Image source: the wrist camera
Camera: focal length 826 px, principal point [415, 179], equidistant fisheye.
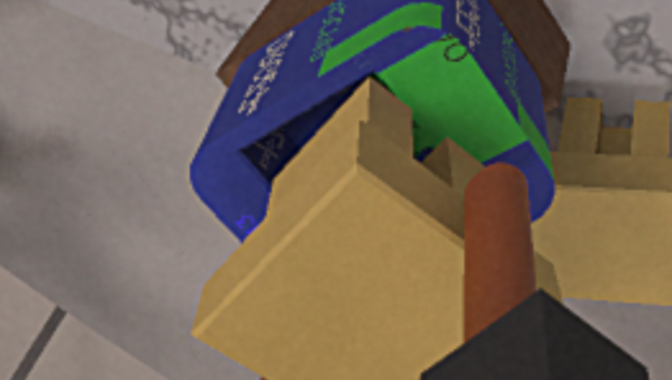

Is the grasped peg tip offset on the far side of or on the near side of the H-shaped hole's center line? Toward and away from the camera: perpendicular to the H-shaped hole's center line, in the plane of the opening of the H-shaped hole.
near side
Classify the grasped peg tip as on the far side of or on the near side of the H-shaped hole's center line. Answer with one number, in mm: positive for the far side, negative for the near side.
-5
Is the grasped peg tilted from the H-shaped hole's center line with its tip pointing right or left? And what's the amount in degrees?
left, 4°
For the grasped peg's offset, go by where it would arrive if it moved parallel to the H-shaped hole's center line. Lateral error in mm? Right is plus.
6 mm
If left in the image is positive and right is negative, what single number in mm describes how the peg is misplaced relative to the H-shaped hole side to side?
-6 mm
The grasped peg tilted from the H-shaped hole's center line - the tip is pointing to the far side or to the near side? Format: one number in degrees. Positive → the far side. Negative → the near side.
4
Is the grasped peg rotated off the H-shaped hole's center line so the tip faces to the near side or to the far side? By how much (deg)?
far side, 4°
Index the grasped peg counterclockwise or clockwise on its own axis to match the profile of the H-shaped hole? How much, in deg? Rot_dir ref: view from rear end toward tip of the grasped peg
clockwise, 15°
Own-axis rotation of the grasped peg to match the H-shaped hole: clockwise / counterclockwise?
clockwise
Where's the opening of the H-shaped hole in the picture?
[354, 175]
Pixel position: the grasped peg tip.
[378, 173]
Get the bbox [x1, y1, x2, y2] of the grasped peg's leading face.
[274, 87, 484, 249]
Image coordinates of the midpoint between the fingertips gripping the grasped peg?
[383, 276]
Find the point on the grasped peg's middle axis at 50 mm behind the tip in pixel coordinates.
[375, 311]
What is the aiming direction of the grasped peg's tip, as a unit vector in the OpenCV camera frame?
[-0.02, -0.53, 0.84]
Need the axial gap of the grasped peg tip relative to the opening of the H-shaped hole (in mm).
4 mm
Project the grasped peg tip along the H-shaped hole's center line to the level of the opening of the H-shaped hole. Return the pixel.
[380, 163]
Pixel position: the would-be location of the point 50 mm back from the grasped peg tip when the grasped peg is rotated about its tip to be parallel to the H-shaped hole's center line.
[355, 320]
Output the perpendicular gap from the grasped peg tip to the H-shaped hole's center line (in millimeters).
8 mm
